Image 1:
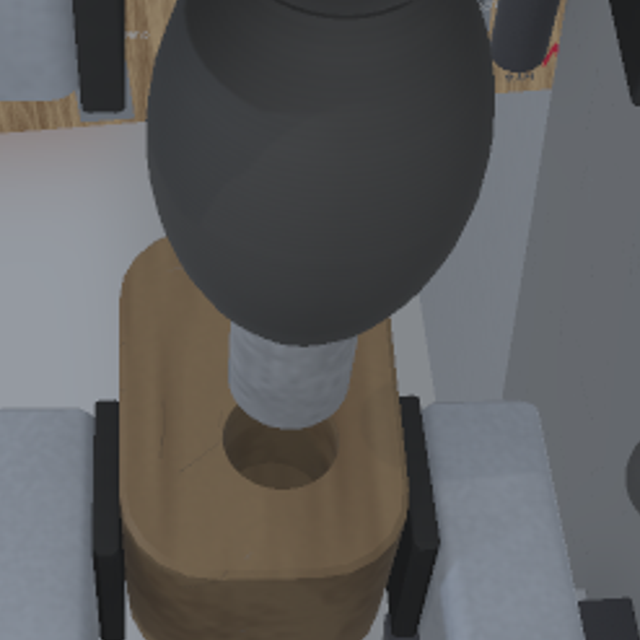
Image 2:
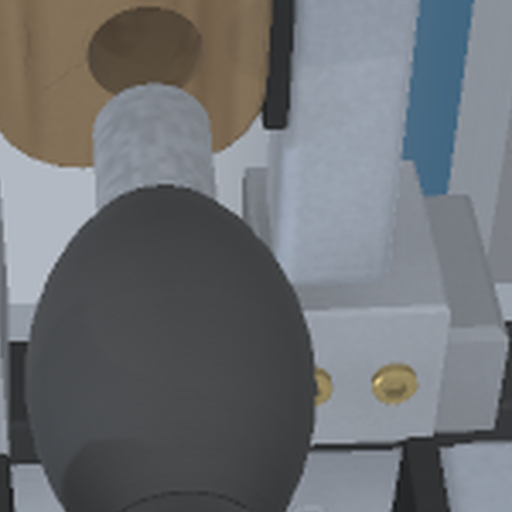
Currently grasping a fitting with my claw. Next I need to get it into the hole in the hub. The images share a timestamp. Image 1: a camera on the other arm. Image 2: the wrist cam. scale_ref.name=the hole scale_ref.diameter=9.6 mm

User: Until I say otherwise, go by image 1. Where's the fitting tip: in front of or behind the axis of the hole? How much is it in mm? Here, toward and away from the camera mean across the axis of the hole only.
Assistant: 0.0 mm
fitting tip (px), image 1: (288,379)
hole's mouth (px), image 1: (281,438)
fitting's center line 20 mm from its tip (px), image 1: (308,207)
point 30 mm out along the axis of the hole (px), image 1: (310,194)
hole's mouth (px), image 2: (145,54)
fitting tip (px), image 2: (151,128)
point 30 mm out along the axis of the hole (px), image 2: (166,326)
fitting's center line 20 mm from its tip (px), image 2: (165,313)
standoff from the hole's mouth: 8.8 mm
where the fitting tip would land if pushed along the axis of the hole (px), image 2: (145,55)
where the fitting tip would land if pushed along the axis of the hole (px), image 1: (281,438)
